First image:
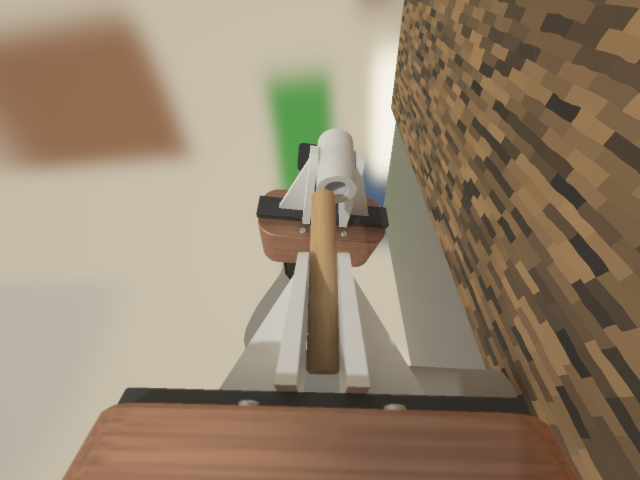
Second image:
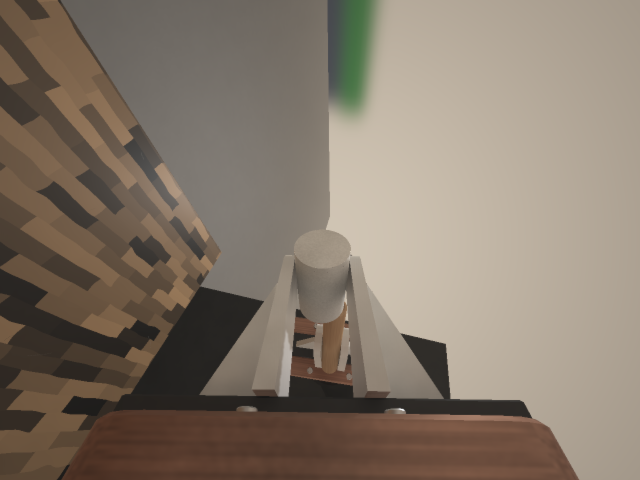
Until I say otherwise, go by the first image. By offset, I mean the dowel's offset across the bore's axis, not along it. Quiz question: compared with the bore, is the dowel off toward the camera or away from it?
Toward it
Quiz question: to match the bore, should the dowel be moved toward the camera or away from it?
Away from it
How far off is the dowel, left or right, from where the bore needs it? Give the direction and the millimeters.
7.5 mm left
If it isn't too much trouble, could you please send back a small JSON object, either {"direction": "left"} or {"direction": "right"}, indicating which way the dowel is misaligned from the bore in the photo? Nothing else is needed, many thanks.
{"direction": "left"}
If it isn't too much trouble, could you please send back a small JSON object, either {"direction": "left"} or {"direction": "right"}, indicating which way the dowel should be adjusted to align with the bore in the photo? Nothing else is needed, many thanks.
{"direction": "right"}
